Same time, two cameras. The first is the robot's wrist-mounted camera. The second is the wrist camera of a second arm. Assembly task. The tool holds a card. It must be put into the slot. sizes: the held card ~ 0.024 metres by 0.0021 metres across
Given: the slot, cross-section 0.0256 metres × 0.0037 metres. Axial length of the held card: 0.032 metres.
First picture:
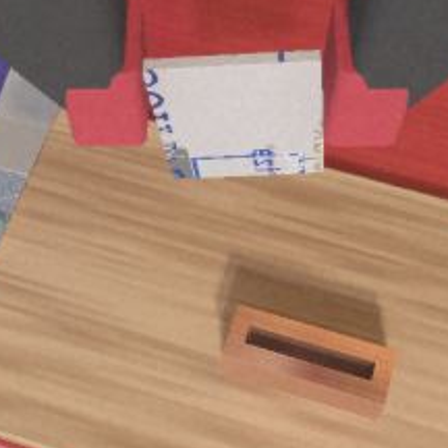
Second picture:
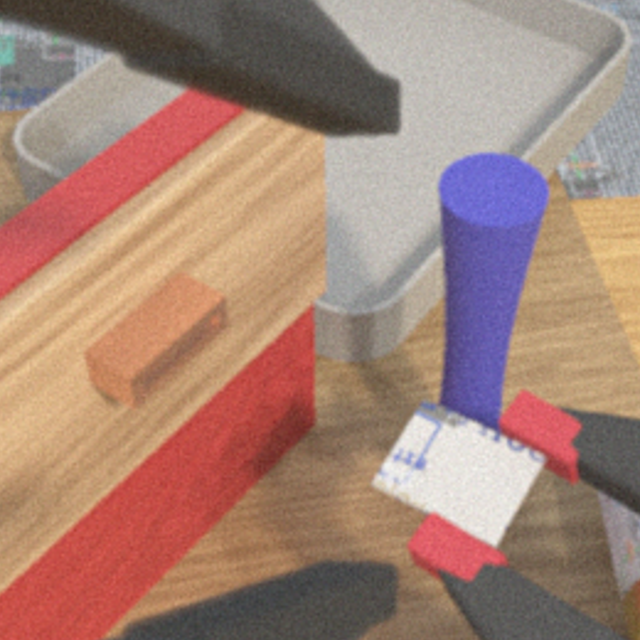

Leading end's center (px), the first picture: (248, 170)
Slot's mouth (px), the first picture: (309, 352)
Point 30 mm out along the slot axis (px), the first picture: (318, 302)
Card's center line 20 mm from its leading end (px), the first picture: (238, 106)
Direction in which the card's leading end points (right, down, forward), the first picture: [0.08, 0.52, 0.85]
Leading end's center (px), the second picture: (398, 442)
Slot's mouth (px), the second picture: (181, 352)
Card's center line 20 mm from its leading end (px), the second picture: (474, 479)
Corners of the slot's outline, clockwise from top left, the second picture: (142, 380), (217, 314), (218, 325), (144, 391)
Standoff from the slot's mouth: 50.7 mm
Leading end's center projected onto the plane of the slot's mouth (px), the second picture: (228, 343)
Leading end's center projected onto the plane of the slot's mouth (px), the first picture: (248, 280)
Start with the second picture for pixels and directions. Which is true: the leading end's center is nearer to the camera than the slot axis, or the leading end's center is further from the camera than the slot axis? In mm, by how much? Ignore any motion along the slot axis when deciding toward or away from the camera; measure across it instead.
17.5 mm further
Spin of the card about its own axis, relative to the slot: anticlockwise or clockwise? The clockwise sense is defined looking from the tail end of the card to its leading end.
Anticlockwise
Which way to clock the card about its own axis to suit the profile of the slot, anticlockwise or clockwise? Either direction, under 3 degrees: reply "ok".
Clockwise
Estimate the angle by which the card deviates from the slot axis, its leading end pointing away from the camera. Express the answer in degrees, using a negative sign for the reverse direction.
-2
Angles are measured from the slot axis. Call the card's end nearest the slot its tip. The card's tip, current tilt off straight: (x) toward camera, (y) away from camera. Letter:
x
